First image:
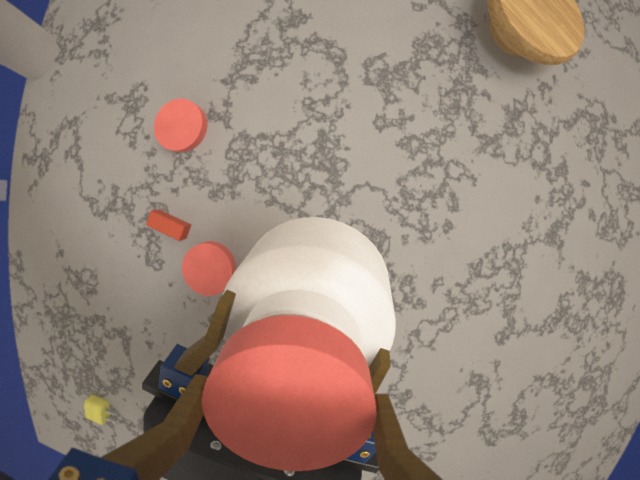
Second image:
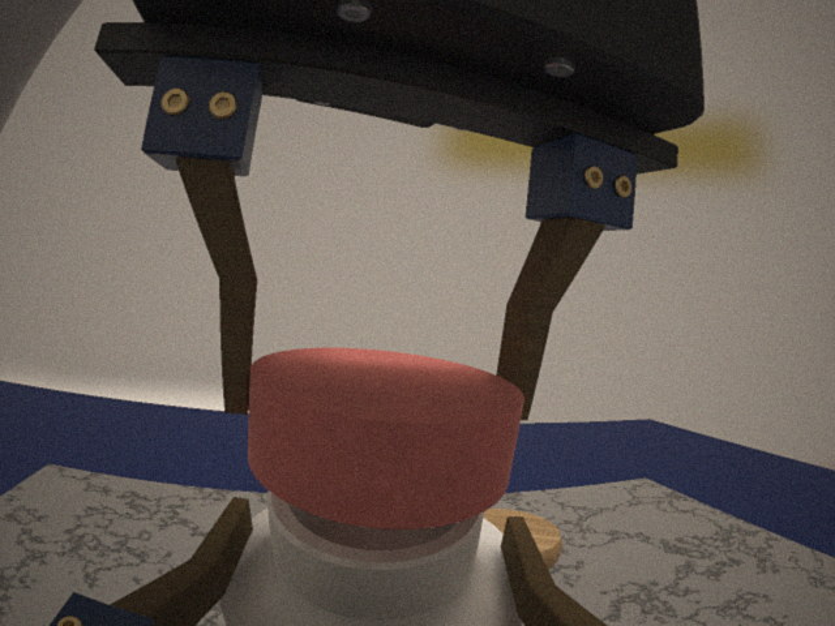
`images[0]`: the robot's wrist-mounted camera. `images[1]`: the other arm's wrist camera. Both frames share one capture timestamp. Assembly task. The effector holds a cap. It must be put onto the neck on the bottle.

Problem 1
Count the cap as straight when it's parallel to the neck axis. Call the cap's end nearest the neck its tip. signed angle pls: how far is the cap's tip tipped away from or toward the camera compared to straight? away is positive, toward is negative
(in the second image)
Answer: -7°

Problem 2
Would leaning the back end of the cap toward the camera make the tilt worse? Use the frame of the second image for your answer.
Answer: No

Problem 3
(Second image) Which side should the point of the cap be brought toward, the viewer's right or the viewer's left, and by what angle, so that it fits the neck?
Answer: The viewer's right, 3°
